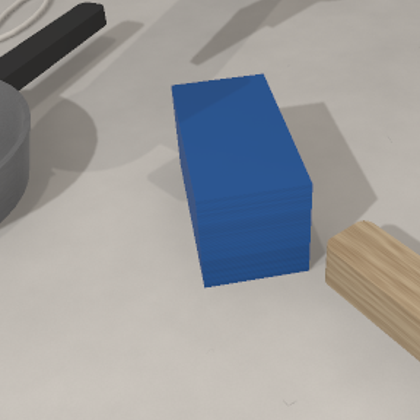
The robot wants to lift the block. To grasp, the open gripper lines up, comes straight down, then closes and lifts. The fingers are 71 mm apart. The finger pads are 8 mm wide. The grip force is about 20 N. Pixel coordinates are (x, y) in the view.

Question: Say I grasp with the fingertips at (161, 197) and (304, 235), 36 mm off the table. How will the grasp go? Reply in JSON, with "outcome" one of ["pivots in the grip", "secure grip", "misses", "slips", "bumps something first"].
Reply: {"outcome": "slips"}
